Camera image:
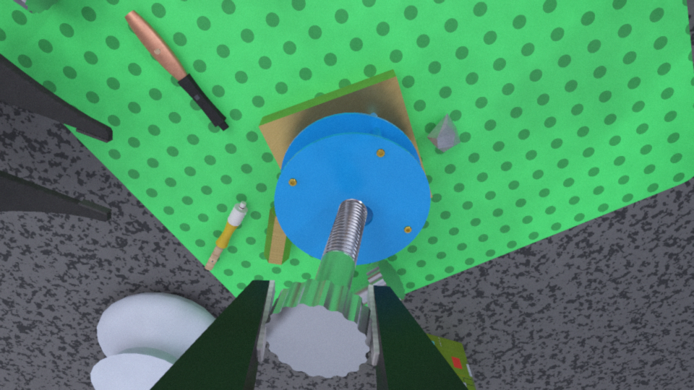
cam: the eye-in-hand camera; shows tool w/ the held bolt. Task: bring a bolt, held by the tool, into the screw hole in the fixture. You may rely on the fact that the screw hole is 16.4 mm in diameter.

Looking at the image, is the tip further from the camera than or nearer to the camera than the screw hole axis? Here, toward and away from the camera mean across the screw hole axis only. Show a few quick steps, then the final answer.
Tip at (353, 210), screw hole at (359, 216)
Gap along the axis ≈ 13.8 mm
Pushed straight in, it lands at (352, 196)
Its miss has a component of 19.8 px nearer to the camera
Scale that way ≈ 1.44 px/mm
Offset = 19.8 / 1.44 = 13.8 mm
Answer: nearer
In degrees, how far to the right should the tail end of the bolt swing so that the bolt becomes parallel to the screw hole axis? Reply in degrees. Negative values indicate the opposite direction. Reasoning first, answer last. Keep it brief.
Tip at (353, 210)
50 mm back along its center line: (335, 272)
If it were straight, that would be at (356, 274)
The difference has a component of 20.7 px to the left
At about 2.3 px/mm, that's 20.7 / 2.3 = 9.0 mm
Its tail end leans asin(9.0 / 50) = 10° that way, so its tip points to the right
Answer: 10
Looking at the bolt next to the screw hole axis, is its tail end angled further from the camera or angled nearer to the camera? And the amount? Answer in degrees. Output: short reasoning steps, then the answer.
Tip at (353, 210)
50 mm back along its center line: (335, 272)
If it were straight, that would be at (356, 274)
The difference has a component of 2.7 px nearer to the camera
At about 1.72 px/mm, that's 2.7 / 1.72 = 1.6 mm
Its tail end leans asin(1.6 / 50) = 2° that way, so its tip points further from the camera
Answer: nearer, 2°
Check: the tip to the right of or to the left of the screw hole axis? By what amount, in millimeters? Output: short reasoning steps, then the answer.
Tip at (353, 210), screw hole at (359, 216)
Gap along the axis ≈ 13.8 mm
Pushed straight in, it lands at (352, 196)
Its miss has a component of 5.6 px to the left
Scale that way ≈ 1.73 px/mm
Offset = 5.6 / 1.73 = 3.2 mm
Answer: left, 3.2 mm
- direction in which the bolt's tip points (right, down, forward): [0.16, -0.50, 0.85]
